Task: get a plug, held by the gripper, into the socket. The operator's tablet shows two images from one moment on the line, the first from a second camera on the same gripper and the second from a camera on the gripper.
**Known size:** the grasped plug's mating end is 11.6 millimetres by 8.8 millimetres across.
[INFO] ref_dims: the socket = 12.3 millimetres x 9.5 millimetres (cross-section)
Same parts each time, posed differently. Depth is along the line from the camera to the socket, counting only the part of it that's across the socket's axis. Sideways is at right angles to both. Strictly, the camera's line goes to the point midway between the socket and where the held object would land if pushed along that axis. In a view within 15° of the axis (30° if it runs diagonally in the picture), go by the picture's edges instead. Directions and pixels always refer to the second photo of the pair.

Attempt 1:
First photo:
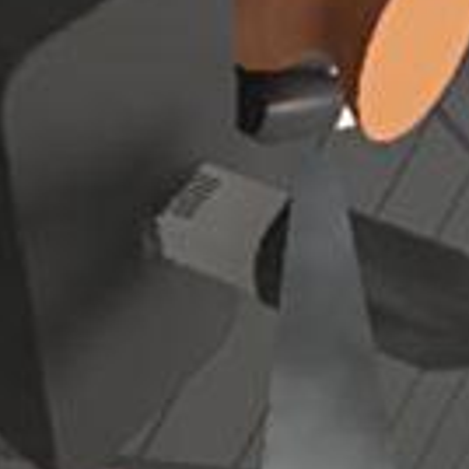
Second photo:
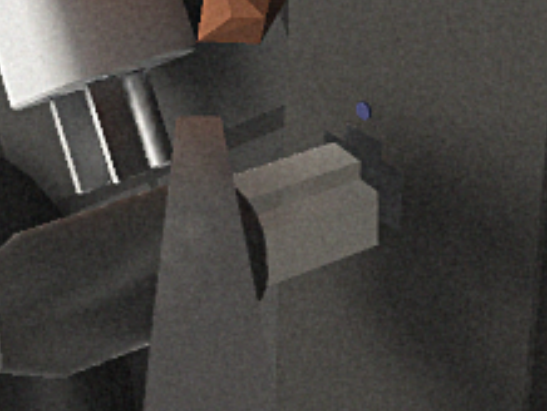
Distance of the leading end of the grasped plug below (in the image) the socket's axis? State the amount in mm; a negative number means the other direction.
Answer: +0.9
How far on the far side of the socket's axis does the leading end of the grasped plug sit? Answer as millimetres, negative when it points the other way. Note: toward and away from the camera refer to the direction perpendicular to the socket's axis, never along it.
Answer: +1.5
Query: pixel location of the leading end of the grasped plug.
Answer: (349,194)
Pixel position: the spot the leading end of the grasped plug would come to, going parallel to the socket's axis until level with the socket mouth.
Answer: (356,190)

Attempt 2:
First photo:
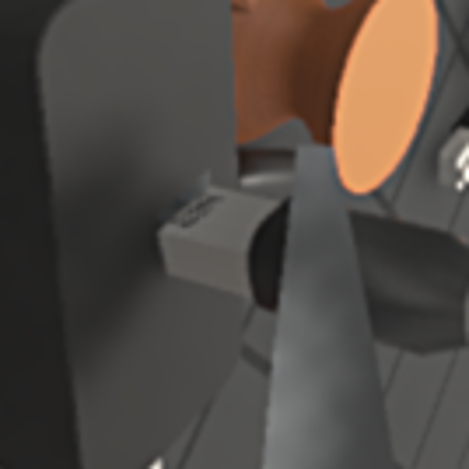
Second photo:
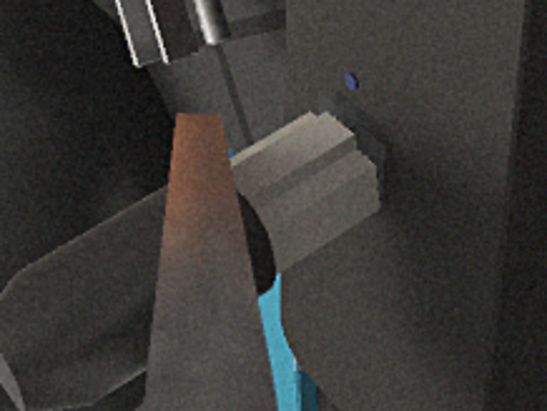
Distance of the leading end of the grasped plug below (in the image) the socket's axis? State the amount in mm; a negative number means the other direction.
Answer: +1.4
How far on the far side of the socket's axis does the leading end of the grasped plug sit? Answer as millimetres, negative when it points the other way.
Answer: -1.7
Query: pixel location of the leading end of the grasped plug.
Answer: (346,158)
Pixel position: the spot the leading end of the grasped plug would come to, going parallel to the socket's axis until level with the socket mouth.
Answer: (361,151)

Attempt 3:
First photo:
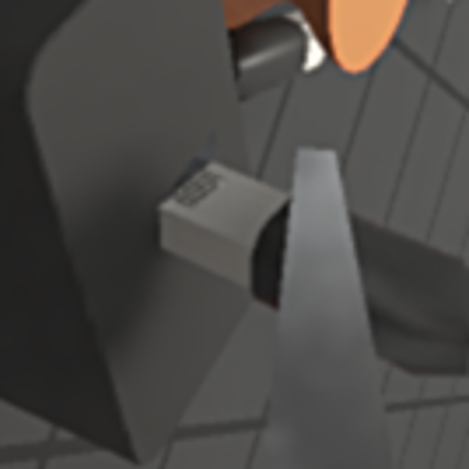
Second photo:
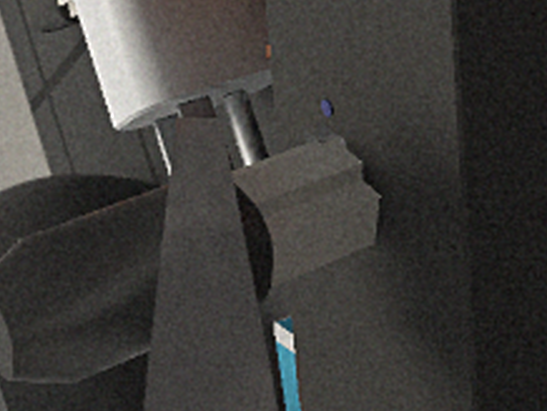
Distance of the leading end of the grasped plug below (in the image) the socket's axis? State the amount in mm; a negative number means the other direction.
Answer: +1.8
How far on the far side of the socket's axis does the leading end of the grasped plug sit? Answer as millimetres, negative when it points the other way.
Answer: -3.6
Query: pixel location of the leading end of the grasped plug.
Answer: (346,189)
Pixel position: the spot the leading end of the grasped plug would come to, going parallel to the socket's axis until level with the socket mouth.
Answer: (352,187)

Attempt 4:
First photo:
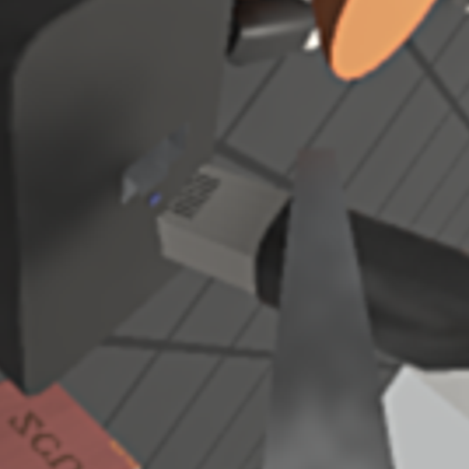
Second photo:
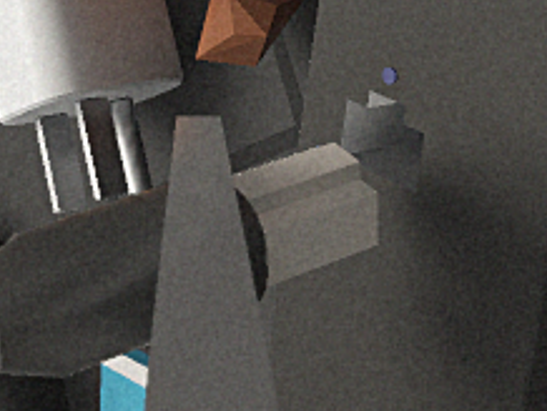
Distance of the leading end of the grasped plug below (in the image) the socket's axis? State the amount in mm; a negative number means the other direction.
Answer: +4.6
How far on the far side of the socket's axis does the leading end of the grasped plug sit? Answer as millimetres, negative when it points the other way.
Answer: -2.4
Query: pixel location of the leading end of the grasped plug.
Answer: (349,194)
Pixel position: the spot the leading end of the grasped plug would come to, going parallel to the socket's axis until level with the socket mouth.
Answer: (404,181)

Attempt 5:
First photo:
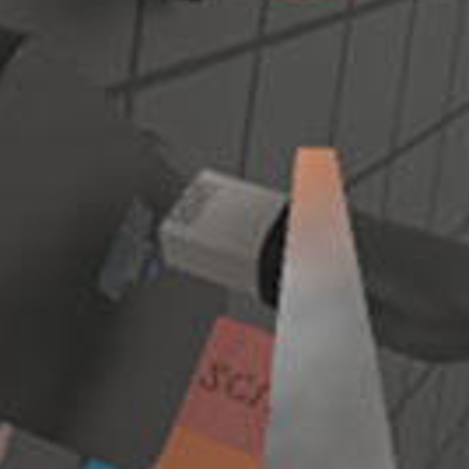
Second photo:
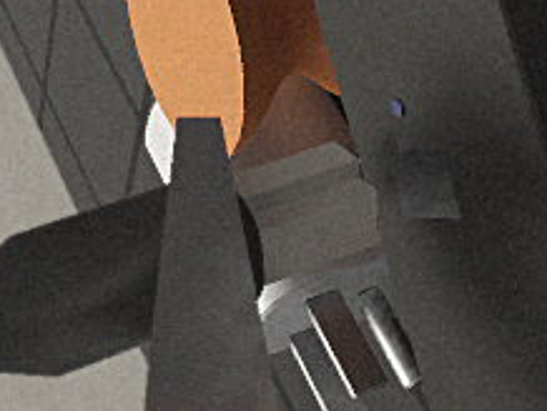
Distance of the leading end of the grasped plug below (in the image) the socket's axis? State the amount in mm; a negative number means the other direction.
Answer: -1.7
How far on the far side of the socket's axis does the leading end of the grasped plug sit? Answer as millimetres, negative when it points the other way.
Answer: +6.5
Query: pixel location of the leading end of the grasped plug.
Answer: (350,193)
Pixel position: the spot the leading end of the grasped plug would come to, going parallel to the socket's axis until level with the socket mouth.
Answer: (391,179)

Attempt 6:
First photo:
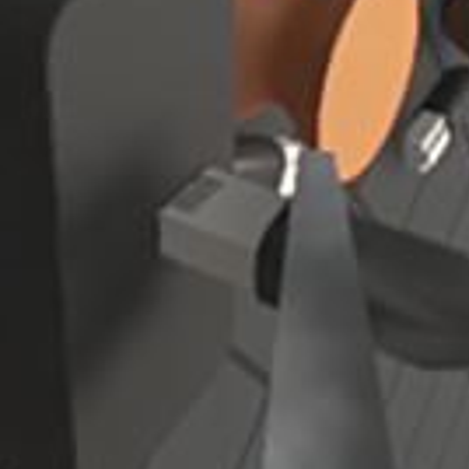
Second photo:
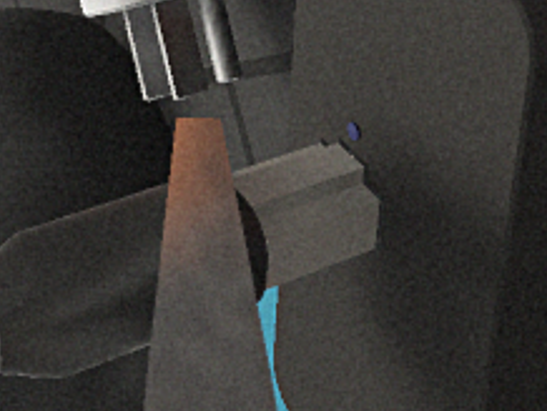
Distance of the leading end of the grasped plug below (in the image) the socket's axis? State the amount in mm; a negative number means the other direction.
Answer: 0.0
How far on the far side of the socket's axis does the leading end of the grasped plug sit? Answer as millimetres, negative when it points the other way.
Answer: 0.0
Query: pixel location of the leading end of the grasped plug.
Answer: (349,194)
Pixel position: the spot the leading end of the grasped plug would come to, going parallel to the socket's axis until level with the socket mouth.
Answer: (350,193)
